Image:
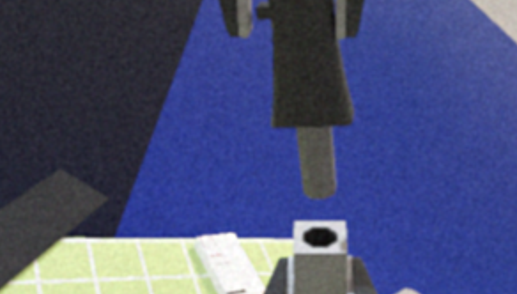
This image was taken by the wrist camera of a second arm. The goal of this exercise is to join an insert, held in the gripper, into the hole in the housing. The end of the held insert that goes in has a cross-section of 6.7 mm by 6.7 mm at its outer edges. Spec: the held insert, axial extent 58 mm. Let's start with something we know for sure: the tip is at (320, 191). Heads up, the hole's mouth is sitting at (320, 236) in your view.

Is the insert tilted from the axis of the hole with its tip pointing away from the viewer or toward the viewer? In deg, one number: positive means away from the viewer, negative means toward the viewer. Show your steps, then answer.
If it were straight, the insert would be seen about 58° from end-on
It's seen about 60° from end-on
Its back end leans 60 - 58 = 2° away from the viewer, so its tip points toward the viewer
Final answer: -2
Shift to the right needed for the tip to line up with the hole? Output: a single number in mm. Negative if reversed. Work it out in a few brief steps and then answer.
Tip at (320, 191), hole at (320, 236)
Gap along the axis ≈ 10.7 mm
Pushed straight in, it lands at (320, 232)
Its miss has a component of 0.1 px to the right
Scale that way ≈ 4.53 px/mm
Offset = 0.1 / 4.53 = 0.0 mm
Final answer: 0.0
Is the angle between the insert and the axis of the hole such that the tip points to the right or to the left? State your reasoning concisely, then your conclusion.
Tip at (320, 191)
30 mm back along its center line: (306, 51)
If it were straight, that would be at (320, 52)
The difference has a component of 13.4 px to the left
At about 5.43 px/mm, that's 13.4 / 5.43 = 2.5 mm
Its back end leans asin(2.5 / 30) = 5° that way, so its tip points to the right
Final answer: Right
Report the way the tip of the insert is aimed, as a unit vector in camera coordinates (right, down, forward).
[0.08, 0.85, 0.52]
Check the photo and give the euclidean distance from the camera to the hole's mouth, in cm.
12.7 cm
